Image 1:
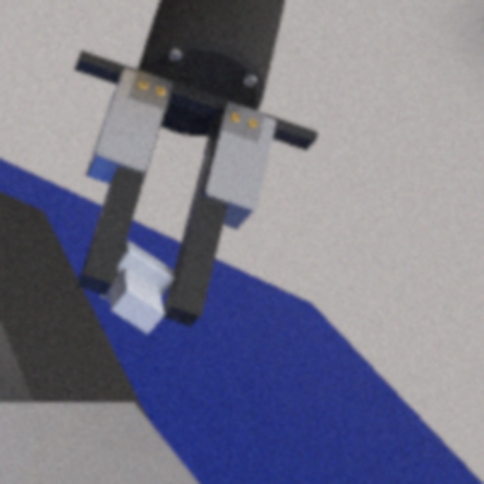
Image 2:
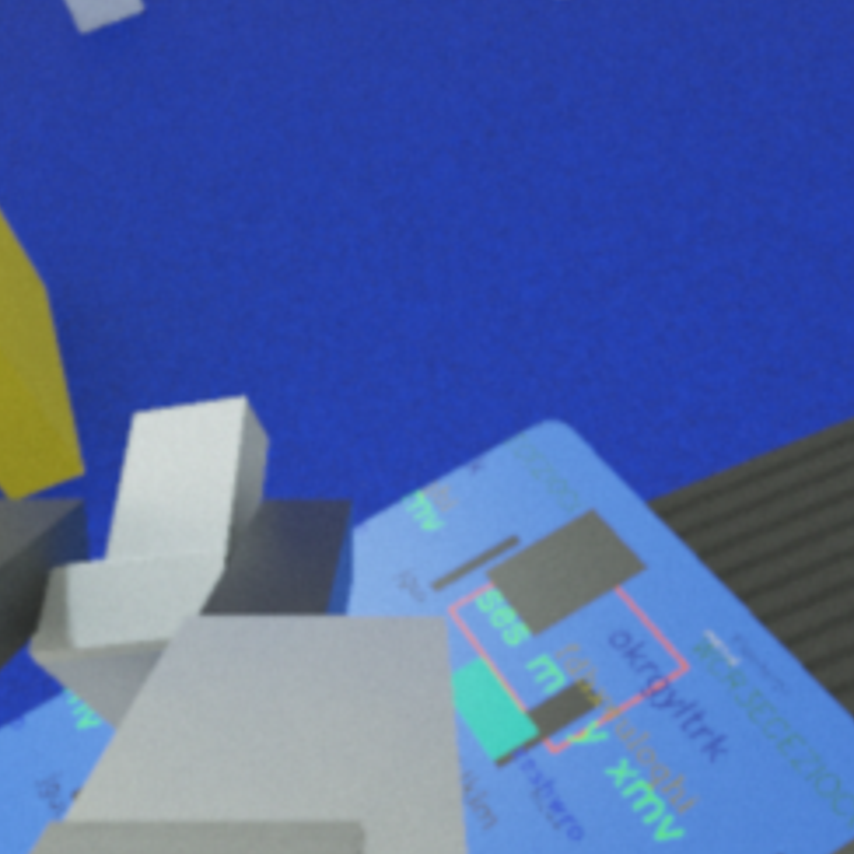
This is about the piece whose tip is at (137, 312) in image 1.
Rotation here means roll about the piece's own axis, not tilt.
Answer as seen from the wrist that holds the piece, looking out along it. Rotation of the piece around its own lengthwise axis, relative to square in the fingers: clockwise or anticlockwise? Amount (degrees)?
anticlockwise, 13°
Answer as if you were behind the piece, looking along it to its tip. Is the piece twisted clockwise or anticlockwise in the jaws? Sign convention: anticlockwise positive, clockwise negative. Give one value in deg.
13
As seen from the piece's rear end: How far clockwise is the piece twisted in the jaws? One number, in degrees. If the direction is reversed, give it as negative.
-13
